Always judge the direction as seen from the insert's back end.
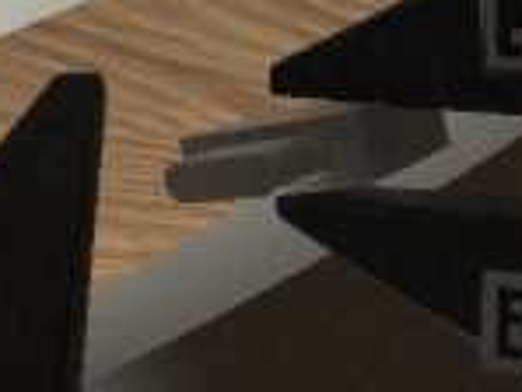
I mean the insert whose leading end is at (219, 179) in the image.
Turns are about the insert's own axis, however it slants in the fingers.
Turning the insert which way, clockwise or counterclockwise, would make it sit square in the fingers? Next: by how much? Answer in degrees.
counterclockwise, 16°
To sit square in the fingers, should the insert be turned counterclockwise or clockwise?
counterclockwise
